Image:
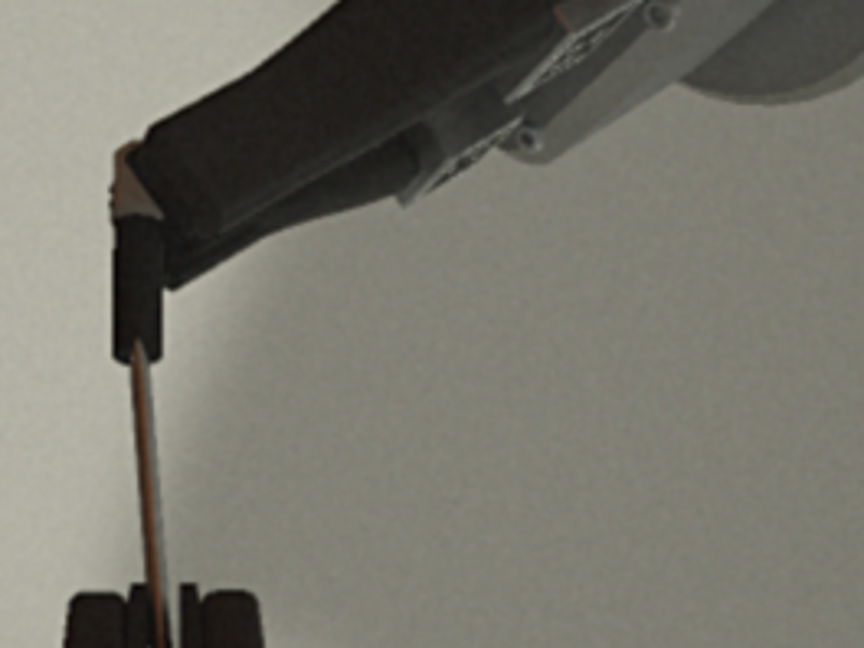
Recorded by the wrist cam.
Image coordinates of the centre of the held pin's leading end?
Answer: (137, 339)
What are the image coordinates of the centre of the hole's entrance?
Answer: (137, 359)
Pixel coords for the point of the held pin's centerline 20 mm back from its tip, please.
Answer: (150, 509)
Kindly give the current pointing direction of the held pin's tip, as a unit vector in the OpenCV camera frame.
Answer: [-0.08, -0.96, 0.27]
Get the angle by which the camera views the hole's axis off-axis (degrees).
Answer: 69.3°
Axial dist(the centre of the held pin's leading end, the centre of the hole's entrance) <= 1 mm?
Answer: yes
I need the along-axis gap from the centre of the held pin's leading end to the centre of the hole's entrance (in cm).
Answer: 0.02 cm
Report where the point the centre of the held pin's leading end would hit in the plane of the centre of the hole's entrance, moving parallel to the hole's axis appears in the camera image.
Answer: (137, 337)
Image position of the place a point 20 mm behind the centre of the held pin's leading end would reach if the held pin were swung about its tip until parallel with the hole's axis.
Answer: (136, 508)
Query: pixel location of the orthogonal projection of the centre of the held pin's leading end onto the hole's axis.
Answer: (137, 360)
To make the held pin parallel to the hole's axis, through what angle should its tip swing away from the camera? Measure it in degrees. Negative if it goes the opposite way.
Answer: 2.4
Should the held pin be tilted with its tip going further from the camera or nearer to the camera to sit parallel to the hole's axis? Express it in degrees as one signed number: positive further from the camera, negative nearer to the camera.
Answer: 2.4
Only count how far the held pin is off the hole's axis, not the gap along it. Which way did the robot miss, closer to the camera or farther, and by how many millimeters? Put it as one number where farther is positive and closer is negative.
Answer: -7.1 mm
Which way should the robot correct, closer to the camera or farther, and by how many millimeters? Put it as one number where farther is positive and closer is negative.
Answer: +7.1 mm
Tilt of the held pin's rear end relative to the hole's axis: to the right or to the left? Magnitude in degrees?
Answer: right, 4.5°
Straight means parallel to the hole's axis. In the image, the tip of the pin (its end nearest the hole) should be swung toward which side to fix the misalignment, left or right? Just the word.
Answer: right
